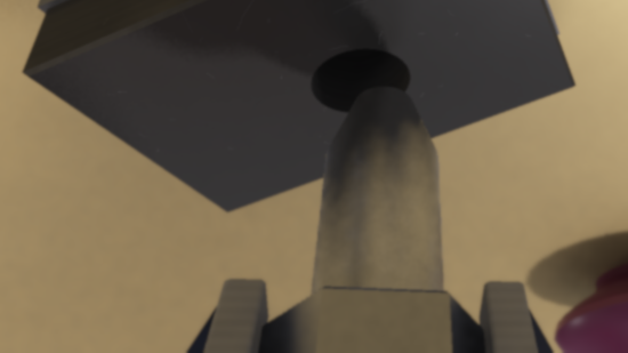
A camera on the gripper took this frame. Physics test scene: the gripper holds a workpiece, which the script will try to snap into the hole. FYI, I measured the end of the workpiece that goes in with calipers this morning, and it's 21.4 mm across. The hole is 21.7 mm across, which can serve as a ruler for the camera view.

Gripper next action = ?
Swing the workpiece's back end 8° to the right, pivoting on its leading end. Move the workpiece 4.3 mm to the left and 3.1 mm away from the viewer. Then slide it straight in.
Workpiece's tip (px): (384, 104)
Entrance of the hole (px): (361, 82)
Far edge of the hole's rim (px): (365, 112)
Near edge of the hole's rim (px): (356, 49)
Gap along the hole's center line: 9.2 mm
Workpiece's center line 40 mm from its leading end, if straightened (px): (411, 304)
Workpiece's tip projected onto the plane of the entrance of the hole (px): (379, 70)
